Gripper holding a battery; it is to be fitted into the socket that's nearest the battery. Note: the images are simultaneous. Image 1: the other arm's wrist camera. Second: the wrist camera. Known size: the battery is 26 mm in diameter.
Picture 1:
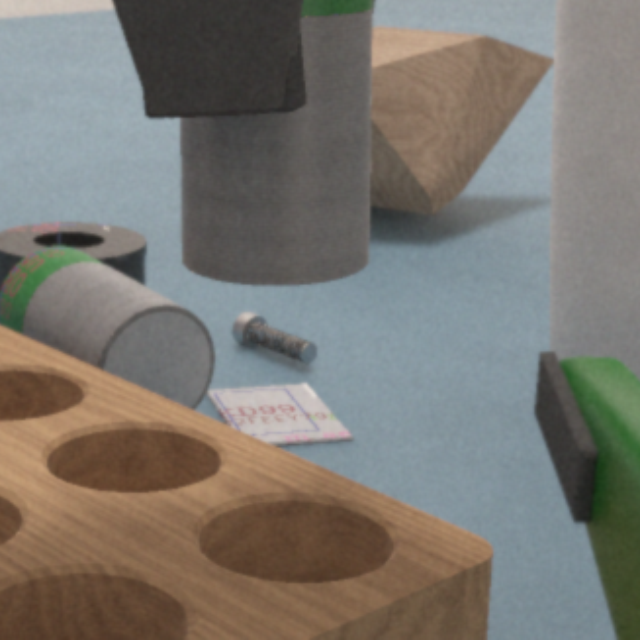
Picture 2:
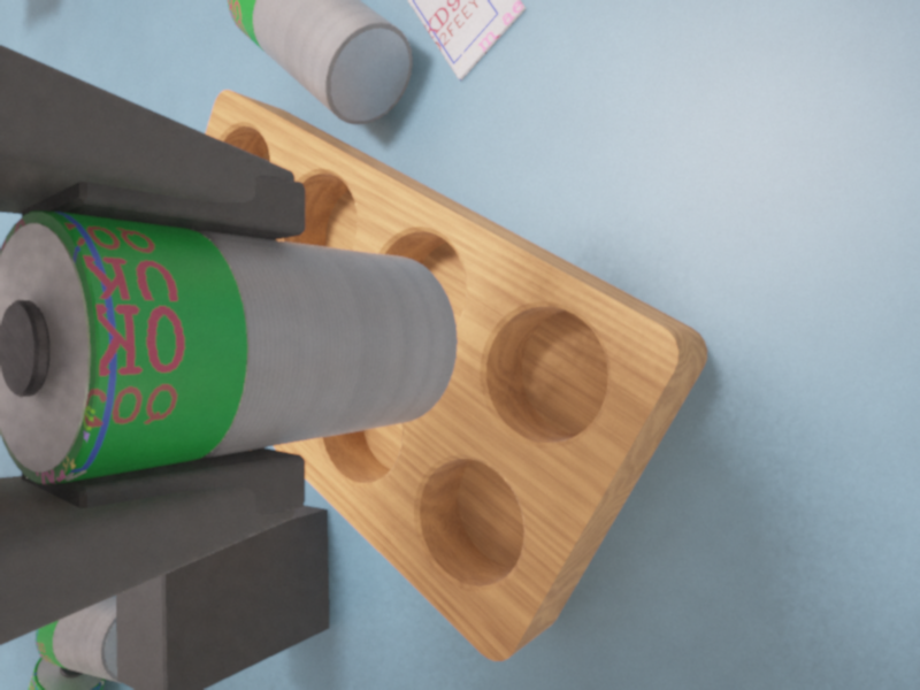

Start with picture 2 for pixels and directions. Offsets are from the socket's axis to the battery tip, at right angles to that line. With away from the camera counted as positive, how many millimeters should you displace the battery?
-6.2 mm

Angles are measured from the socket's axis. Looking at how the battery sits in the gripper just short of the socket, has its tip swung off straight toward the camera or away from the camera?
Its tip has swung 1.7° toward the camera.

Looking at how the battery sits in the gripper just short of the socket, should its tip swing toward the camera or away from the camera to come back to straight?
Its tip should swing 1.7° away from the camera.

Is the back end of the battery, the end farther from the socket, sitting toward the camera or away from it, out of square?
Away from it

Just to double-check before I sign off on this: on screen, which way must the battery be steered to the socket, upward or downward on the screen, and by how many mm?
Downward, 7.1 mm

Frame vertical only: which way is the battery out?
Toward the top
